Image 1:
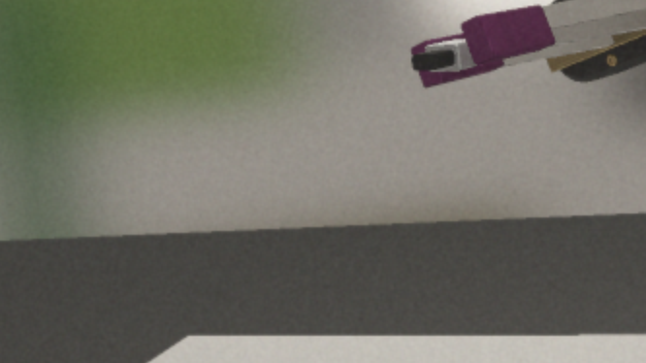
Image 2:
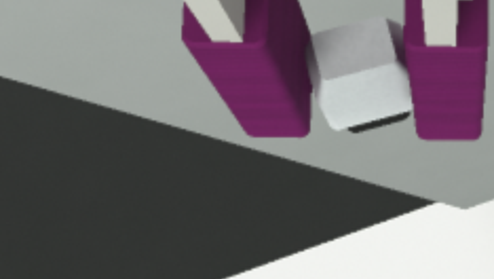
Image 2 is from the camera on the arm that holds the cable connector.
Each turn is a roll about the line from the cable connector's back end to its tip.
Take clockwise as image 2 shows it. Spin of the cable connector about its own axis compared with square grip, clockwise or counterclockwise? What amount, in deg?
Counterclockwise, 16°
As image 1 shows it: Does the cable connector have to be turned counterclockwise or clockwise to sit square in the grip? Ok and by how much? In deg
Counterclockwise, 16°
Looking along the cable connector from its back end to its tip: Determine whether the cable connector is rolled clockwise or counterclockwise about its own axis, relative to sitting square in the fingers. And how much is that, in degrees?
Counterclockwise, 16°
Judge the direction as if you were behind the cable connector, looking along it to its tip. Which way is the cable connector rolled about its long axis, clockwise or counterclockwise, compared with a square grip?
Counterclockwise
